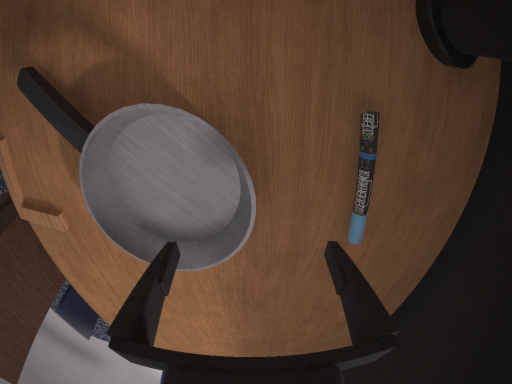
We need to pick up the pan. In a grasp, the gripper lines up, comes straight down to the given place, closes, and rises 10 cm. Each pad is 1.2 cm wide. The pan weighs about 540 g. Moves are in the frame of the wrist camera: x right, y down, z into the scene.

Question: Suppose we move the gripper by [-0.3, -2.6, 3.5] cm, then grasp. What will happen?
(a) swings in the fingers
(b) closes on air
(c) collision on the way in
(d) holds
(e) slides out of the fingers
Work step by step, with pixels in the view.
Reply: Open fingertips: [189, 202] and [308, 202]
Their height above the table: 3.9 cm
Way in: clear.
Between the pads: nothing. They close 0.4 cm short of it.
Answer: b

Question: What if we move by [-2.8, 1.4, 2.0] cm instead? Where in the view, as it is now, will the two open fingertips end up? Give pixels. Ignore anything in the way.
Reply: [154, 256] and [276, 260]

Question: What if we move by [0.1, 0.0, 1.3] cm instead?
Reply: [187, 243] and [321, 242]

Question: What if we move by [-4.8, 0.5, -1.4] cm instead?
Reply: [104, 254] and [245, 265]

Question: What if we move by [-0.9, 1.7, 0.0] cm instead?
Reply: [167, 271] and [309, 273]
